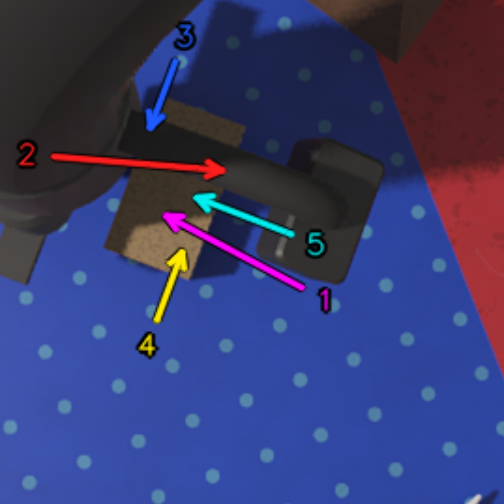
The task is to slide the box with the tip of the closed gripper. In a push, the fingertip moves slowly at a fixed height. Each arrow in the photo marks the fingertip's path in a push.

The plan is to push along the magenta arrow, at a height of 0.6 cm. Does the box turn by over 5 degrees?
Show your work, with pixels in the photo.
The push goes from (302, 287) to (166, 215).
In the photo, it goes mostly left.
The center of mass is at (175, 188).
The push's line passes below the center of mass.
Pushing left, below the center of mass, turns it clockwise.
Answer: Yes
